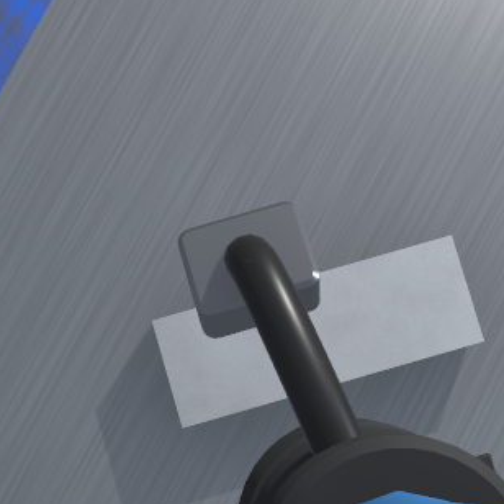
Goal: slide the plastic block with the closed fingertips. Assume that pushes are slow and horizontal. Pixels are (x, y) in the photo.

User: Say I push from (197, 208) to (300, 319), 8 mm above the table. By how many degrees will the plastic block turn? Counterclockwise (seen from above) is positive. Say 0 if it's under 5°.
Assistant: 0
